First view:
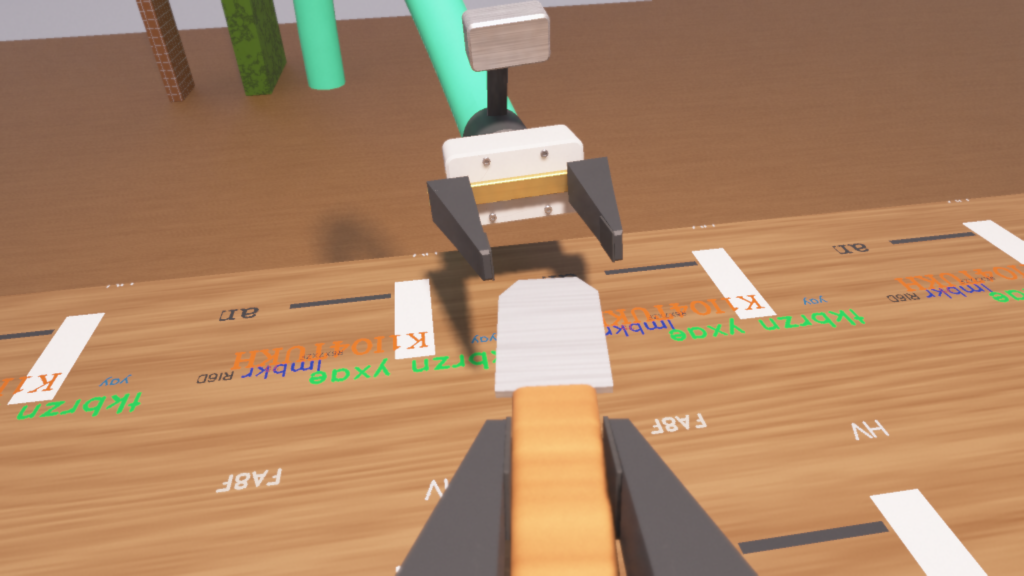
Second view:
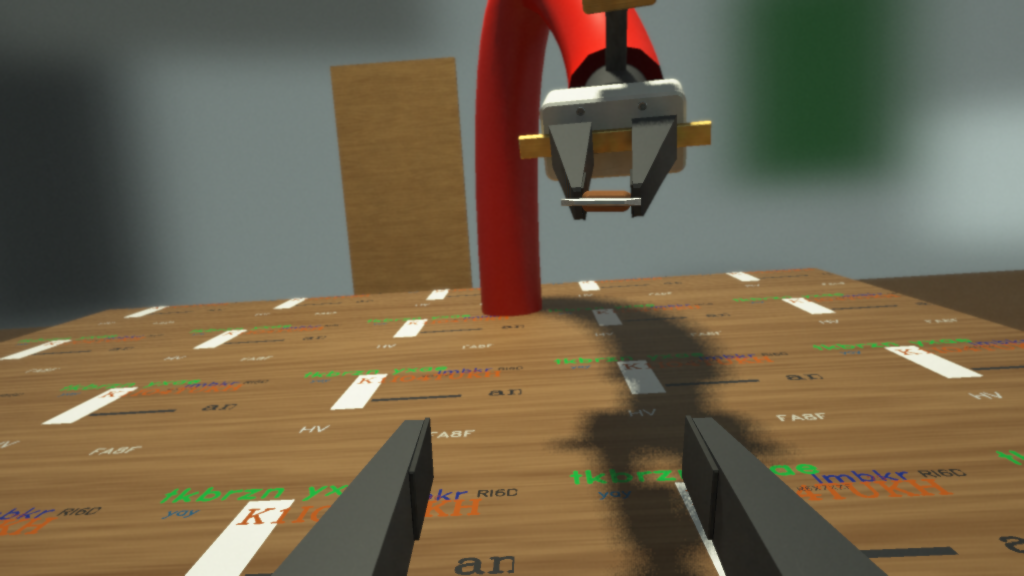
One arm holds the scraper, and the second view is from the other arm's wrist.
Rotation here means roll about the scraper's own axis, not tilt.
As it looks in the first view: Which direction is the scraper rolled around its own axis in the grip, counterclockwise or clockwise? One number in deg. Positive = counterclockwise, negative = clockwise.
3
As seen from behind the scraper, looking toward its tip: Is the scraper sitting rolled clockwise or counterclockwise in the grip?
counterclockwise
